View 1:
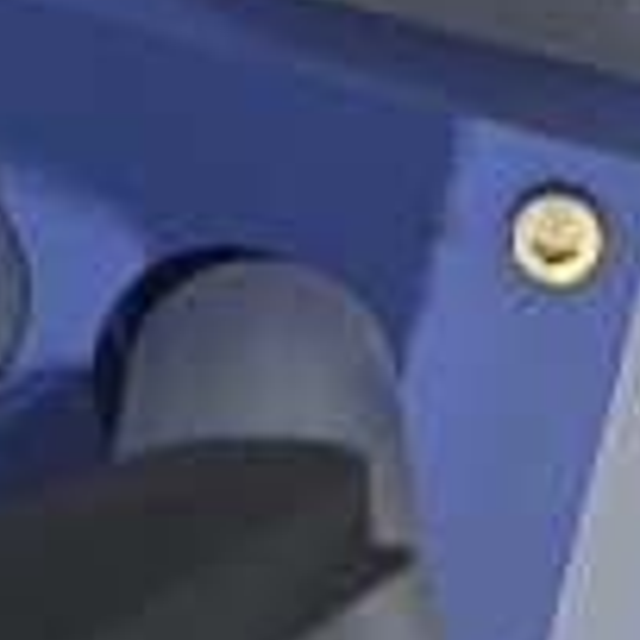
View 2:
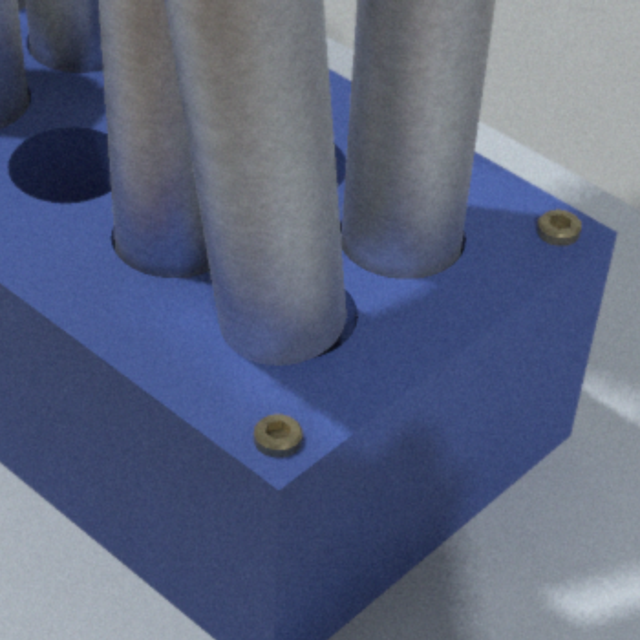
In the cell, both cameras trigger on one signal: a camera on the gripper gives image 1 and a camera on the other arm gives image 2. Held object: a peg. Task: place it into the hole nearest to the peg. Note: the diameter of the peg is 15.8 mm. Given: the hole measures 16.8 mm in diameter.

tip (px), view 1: (262, 387)
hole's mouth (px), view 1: (229, 382)
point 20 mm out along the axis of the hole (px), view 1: (171, 462)
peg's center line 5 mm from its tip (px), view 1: (262, 410)
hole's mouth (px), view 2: (290, 313)
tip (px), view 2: (282, 316)
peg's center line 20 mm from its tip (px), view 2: (268, 199)
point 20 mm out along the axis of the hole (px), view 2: (295, 185)
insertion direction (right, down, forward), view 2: [0.00, 0.66, 0.75]
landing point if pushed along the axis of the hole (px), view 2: (282, 323)
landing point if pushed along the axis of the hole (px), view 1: (265, 383)
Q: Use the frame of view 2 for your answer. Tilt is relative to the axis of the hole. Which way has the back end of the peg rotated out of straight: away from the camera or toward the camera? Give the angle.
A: Toward the camera, 6°
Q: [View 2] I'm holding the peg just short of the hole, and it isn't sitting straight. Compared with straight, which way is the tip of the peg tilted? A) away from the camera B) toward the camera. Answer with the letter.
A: A
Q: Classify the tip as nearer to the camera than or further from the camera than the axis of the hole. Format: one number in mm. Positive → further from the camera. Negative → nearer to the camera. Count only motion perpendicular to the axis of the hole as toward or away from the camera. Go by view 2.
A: -1.9
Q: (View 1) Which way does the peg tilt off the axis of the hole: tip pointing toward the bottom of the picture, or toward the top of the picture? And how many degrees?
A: up, 2°
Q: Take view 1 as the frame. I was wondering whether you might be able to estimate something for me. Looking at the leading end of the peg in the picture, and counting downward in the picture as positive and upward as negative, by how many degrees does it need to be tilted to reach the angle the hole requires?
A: +2°
